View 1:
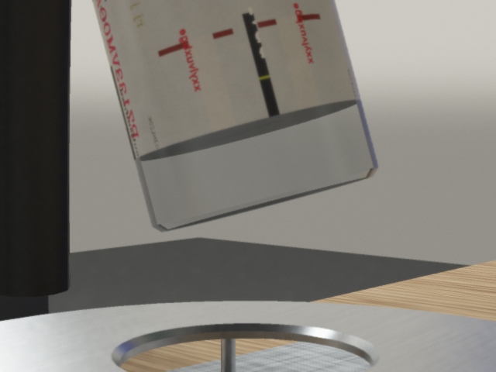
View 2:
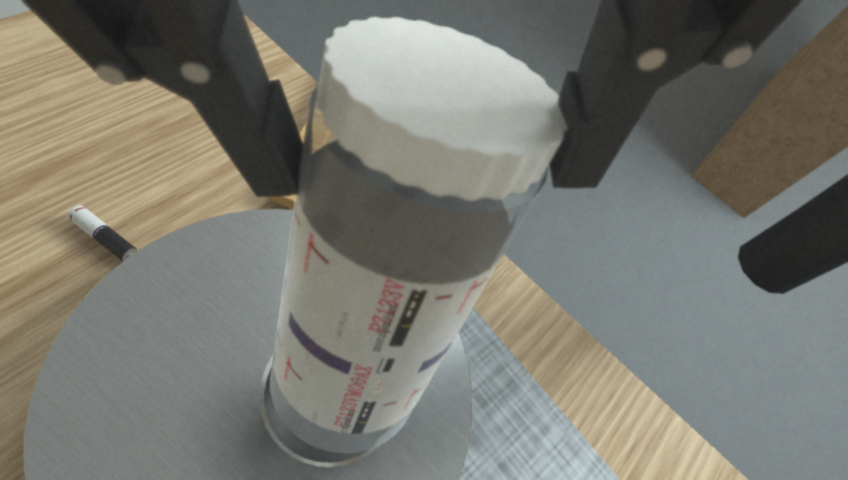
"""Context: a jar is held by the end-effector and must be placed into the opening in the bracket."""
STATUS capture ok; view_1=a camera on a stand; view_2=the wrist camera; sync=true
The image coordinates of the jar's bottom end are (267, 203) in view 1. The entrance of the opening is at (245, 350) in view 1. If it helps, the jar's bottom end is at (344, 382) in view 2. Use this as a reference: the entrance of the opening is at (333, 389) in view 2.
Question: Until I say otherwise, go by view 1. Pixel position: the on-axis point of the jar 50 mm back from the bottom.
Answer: (219, 22)
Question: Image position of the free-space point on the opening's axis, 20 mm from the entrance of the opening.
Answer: (245, 276)
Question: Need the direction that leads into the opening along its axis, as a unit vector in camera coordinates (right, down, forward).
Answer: [0.00, 1.00, 0.05]
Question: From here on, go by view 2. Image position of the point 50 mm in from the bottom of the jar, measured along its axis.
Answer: (368, 314)
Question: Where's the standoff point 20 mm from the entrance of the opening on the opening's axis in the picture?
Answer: (336, 379)
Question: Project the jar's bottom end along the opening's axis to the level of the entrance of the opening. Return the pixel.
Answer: (338, 401)
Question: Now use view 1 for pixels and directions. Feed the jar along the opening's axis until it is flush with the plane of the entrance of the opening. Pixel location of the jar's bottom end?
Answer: (267, 348)
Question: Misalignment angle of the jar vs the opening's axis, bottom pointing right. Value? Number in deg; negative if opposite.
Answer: 15
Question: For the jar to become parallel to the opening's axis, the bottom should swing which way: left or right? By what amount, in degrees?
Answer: Left, 15°
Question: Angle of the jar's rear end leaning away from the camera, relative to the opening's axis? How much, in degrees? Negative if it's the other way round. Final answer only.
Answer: 3
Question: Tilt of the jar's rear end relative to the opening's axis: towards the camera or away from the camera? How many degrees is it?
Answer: Away, 3°
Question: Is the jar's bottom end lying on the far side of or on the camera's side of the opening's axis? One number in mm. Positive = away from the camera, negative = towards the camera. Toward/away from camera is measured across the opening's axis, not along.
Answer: 2.9
